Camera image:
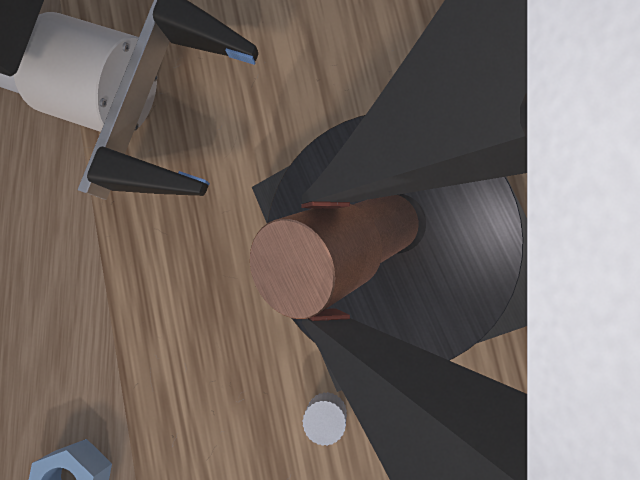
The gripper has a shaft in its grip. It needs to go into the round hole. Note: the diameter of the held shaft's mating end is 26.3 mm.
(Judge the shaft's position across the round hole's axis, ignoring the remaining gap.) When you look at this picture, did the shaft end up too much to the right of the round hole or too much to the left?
left
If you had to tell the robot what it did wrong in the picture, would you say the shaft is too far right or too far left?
I'd say it's too far left.
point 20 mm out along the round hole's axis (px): [385, 223]
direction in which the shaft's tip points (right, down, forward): [0.53, -0.21, 0.82]
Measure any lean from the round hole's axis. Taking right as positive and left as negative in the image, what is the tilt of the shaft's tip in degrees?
11°
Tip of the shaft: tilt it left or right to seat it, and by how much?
Left by 11°
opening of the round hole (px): [395, 223]
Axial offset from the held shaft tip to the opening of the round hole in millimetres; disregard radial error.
Hard to tell when looking along the axis: about 0 to 14 mm. A side view would settle it.
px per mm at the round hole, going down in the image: 2.1
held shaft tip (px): [390, 222]
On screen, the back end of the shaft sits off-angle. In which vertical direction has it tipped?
Down
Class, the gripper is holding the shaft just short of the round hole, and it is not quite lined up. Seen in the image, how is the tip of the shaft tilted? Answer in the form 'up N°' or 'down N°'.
up 11°
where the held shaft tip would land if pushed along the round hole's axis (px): [393, 222]
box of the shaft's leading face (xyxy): [364, 193, 418, 250]
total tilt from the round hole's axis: 15°
